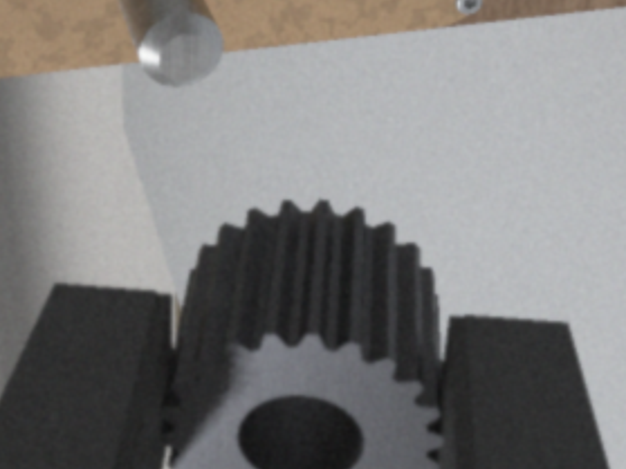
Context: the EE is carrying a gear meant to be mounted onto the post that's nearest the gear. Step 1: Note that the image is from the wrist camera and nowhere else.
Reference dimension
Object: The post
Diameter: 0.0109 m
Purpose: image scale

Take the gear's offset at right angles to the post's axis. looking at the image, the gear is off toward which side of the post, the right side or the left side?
the right side
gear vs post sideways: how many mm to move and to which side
1.9 mm, left
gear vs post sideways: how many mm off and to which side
1.9 mm, right
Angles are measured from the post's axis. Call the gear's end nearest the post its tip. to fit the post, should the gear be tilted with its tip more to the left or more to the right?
left
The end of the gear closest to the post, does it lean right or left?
It leans right.
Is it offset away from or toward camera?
Away
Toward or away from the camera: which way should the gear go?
Toward the camera
